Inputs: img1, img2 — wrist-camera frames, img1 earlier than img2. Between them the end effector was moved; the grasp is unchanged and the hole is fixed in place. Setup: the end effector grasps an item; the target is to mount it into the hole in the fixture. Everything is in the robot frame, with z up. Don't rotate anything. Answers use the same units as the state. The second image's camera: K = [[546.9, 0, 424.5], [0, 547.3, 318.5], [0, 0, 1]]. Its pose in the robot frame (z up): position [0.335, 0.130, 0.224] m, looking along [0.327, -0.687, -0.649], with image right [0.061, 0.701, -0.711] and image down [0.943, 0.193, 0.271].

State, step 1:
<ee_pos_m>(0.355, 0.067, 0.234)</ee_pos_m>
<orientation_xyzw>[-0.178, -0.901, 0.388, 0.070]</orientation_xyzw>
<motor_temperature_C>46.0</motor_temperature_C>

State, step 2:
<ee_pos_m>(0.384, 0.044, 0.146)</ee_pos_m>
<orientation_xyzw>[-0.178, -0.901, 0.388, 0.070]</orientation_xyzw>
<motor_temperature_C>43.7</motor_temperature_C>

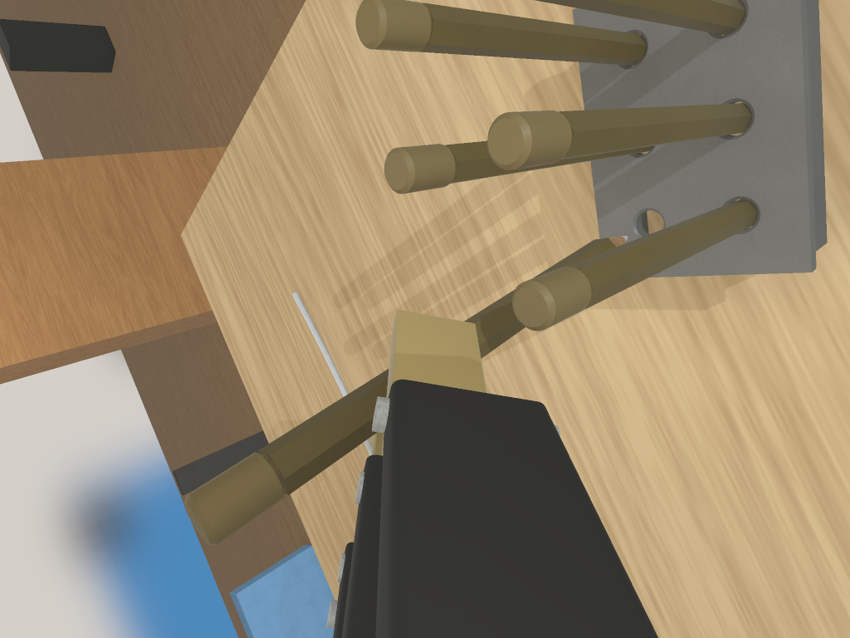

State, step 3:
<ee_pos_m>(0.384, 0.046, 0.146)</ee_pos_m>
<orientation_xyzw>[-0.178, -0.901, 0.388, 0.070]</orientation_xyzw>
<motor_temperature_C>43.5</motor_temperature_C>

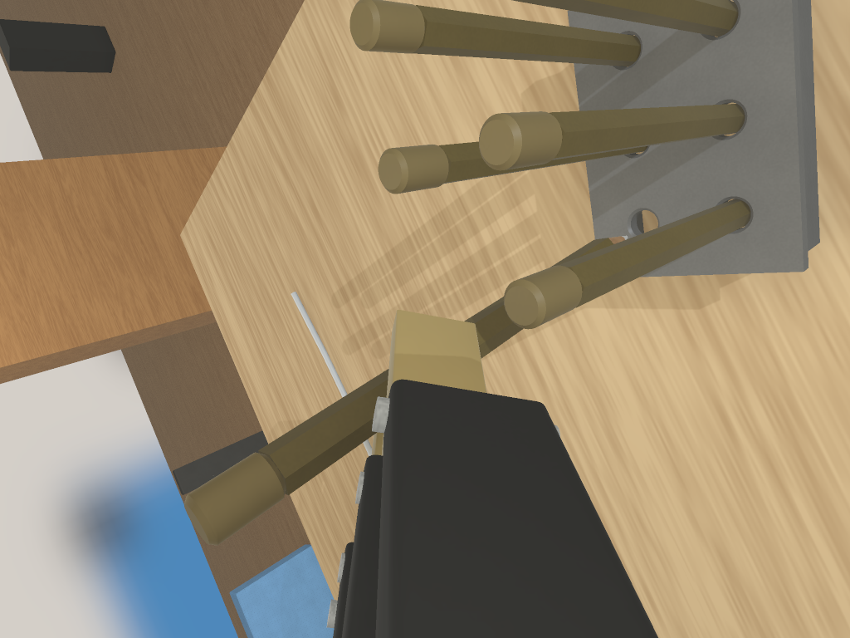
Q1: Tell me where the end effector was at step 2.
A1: (0.384, 0.044, 0.146)

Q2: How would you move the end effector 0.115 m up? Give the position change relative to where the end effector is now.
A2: (0.000, 0.000, 0.115)

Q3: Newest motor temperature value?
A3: 43.5 C
